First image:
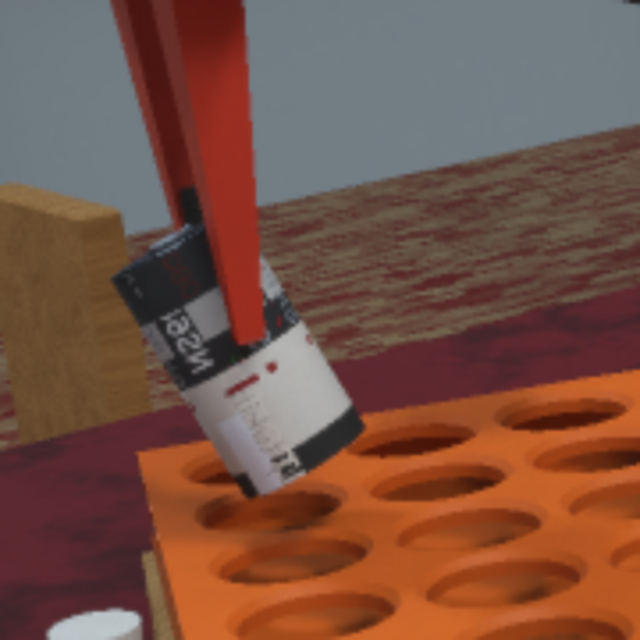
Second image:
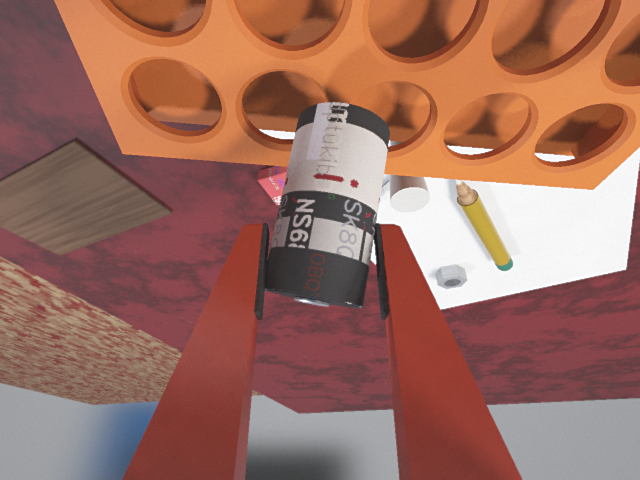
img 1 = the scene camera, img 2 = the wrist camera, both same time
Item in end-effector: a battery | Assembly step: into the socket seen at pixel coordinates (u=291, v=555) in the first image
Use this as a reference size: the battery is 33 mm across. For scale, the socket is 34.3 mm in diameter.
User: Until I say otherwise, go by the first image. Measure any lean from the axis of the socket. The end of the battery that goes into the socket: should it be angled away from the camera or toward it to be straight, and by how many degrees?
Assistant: Away from the camera, 7°
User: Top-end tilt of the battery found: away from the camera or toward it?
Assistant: The top end is tilted 7° away from the camera.
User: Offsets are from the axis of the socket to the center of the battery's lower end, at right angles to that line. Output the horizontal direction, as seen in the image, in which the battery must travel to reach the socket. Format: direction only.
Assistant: left
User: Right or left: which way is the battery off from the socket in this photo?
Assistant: It's off to the right.
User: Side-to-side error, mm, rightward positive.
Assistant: 6.5 mm
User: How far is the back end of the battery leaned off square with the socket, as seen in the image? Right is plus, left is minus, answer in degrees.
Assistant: -23°
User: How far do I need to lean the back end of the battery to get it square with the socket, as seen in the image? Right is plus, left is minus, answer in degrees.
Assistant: 23°
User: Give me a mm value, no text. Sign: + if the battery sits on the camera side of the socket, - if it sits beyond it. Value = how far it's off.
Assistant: -20.8
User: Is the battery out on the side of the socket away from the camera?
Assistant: Yes
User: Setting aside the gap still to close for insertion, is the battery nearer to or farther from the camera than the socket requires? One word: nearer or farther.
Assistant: farther
